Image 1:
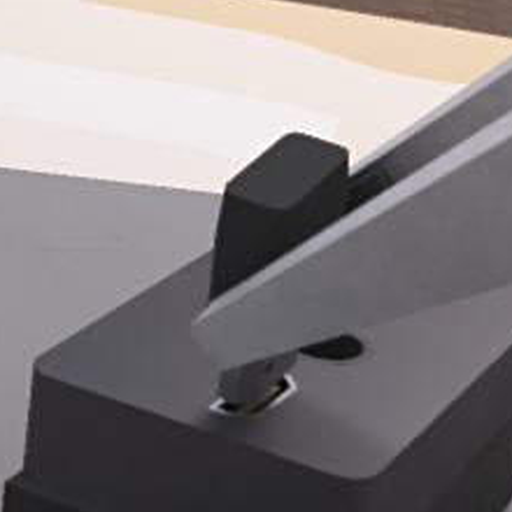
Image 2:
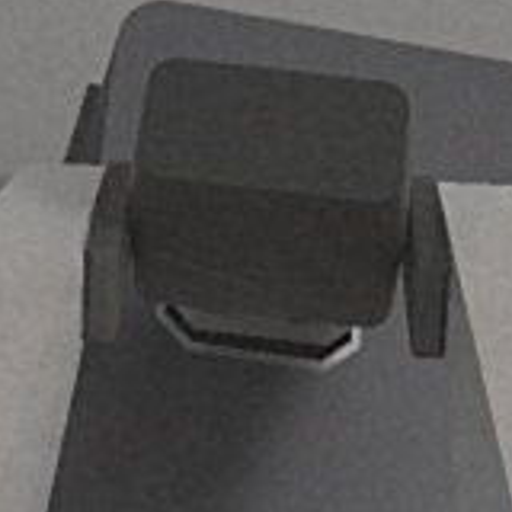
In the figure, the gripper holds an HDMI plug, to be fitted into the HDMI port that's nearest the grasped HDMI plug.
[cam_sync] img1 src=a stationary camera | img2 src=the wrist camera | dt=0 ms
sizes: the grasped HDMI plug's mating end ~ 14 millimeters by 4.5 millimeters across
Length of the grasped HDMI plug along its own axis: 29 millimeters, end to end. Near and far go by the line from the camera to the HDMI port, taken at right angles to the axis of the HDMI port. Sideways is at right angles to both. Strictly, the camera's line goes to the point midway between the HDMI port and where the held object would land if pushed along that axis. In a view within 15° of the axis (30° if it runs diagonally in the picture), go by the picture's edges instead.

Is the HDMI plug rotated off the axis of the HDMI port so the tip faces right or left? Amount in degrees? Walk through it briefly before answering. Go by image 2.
Tip at [265, 308]
20 mm back along its center line: [271, 189]
If it were straight, that would be at [331, 187]
The difference has a component of 51.6 px left
At about 15.13 px/mm, that's 51.6 / 15.13 = 3.4 mm
Its upper end leans asin(3.4 / 20) = 10° that way, so its tip points right
=> right, 10°
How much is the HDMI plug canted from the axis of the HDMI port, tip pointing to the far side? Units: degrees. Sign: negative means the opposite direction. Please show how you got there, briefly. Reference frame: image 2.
Tip at [265, 308]
20 mm back along its center line: [271, 189]
If it were straight, that would be at [331, 187]
The difference has a component of 28.8 px to the near side
At about 13.27 px/mm, that's 28.8 / 13.27 = 2.2 mm
Its upper end leans asin(2.2 / 20) = 6° that way, so its tip points to the far side
=> 6
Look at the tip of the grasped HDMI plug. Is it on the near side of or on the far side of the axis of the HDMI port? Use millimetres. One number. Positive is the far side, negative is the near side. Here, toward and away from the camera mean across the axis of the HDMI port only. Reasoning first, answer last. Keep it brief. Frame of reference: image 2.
Image 2: tip at [265, 308], HDMI port at [259, 321]
Image 1: tip at [261, 377], HDMI port at [257, 394]
Let g be the gap along the axis, d the offset away from image 2's camera, and s the offset to the right in image 2
s ≈ -0.1 mm
In image 2 it looks 1.0 mm out along the axis: 0.44 g + 0.9 d = 1.0
In image 1 it looks 2.2 mm out along the axis: 0.91 g + 0.29 d + 0.3 s = 2.2
Solving: g = 2.5 mm, d = -0.1 mm
=> -0.1
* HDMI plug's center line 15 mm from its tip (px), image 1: [274, 273]
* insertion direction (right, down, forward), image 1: [-0.09, 0.83, 0.55]
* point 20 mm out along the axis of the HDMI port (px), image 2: [323, 202]
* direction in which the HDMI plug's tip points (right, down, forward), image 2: [-0.04, 0.61, 0.79]
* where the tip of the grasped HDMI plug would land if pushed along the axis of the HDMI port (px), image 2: [257, 321]
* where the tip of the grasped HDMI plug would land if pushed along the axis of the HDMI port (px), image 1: [258, 395]
